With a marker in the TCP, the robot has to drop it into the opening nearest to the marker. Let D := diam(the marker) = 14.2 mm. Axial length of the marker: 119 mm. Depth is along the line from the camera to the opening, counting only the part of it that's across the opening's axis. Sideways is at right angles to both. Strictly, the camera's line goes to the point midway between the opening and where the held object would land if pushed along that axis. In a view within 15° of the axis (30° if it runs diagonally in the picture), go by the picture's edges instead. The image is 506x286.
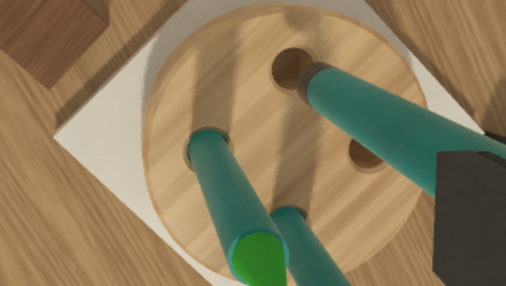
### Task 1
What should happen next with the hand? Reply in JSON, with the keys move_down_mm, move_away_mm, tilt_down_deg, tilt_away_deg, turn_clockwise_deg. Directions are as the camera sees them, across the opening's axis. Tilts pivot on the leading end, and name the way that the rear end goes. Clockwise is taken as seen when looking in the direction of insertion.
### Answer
{"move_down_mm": -0.1, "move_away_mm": -0.2, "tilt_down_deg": 0, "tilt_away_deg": 0, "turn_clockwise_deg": 0}
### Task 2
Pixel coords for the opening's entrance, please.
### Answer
[294, 69]
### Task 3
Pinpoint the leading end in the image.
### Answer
[317, 83]
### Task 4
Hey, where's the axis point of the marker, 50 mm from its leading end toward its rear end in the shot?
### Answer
[391, 127]
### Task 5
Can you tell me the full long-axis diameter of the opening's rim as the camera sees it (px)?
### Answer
44 px
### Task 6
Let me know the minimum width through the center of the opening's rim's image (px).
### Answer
42 px
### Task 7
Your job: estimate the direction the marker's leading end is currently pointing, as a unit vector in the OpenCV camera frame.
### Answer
[-0.06, -0.15, 0.99]
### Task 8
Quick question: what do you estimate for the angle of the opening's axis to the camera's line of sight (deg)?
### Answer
20°
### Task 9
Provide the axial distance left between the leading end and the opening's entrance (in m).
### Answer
0.0242 m
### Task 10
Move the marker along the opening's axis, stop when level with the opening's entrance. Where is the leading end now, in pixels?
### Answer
[294, 70]
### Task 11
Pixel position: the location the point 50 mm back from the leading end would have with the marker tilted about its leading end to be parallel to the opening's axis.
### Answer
[390, 127]
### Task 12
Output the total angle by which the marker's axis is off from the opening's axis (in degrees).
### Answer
0°
